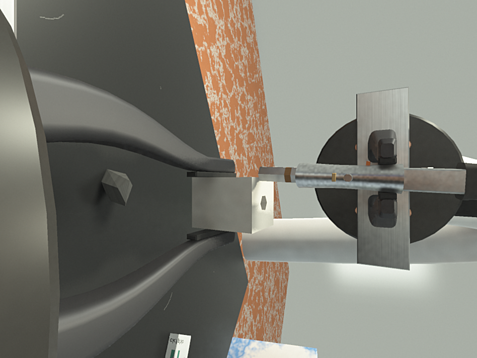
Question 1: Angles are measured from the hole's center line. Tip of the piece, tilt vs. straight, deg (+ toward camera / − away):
2°
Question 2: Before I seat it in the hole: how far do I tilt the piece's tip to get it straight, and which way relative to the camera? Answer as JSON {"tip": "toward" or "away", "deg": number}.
{"tip": "away", "deg": 2}
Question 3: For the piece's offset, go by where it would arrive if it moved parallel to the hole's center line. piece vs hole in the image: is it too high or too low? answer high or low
high
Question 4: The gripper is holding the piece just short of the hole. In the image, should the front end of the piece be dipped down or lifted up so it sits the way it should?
down
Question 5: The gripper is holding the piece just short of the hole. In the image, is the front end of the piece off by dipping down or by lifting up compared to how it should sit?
up
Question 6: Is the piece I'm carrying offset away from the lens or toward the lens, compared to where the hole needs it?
It's offset toward the lens.
